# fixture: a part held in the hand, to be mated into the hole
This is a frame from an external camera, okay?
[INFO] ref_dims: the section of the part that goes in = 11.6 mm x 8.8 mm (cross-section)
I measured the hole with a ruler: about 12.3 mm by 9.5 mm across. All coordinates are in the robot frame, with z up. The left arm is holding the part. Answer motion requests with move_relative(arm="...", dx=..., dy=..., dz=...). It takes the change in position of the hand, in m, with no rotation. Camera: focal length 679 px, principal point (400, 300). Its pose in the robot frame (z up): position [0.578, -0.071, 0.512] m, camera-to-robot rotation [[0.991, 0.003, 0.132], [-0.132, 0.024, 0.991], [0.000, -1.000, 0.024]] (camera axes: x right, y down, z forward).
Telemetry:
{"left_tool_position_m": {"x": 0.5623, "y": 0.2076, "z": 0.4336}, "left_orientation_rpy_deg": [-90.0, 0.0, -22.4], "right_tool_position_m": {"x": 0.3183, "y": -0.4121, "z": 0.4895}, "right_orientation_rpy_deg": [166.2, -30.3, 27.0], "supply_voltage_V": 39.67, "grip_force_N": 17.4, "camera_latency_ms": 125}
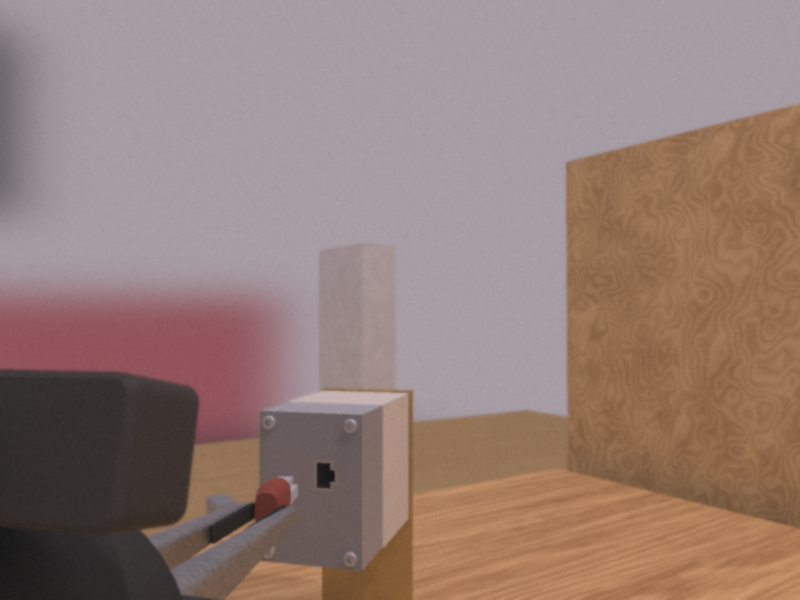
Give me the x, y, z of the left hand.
{"x": 0.5623, "y": 0.2076, "z": 0.4336}

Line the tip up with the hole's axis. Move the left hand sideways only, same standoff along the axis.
move_relative(arm="left", dx=0.0048, dy=-0.0020, dz=-0.0007)

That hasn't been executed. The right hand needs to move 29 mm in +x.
move_relative(arm="right", dx=0.0290, dy=0.0000, dz=0.0000)
